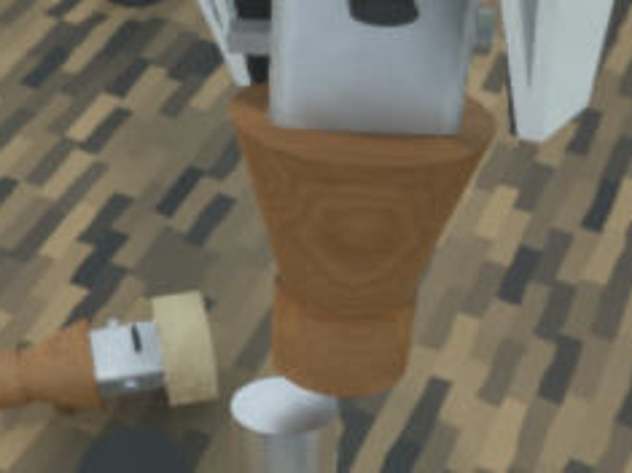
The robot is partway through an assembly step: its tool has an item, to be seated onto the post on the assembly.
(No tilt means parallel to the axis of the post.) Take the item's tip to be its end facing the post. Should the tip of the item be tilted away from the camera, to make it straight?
No
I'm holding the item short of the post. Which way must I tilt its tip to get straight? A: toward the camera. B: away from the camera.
A
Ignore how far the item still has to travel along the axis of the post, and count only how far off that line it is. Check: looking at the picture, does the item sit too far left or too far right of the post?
Too far right
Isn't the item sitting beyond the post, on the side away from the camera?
Yes
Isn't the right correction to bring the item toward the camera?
Yes
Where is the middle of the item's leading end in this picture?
(339, 358)
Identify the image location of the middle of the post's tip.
(285, 404)
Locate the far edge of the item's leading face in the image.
(338, 321)
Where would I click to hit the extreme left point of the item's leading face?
(270, 354)
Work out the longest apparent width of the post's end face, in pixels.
107
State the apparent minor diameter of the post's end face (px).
57
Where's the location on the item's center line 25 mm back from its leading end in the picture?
(353, 212)
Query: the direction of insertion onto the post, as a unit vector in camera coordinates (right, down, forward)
[0.00, 0.84, 0.54]
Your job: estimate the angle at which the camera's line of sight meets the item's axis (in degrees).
56
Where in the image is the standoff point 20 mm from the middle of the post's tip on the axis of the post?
(285, 290)
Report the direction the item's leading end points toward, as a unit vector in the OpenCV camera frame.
[-0.05, 0.80, 0.60]
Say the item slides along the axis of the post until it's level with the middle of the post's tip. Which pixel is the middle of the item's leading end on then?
(337, 394)
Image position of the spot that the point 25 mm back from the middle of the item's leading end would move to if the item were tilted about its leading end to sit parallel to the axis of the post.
(344, 206)
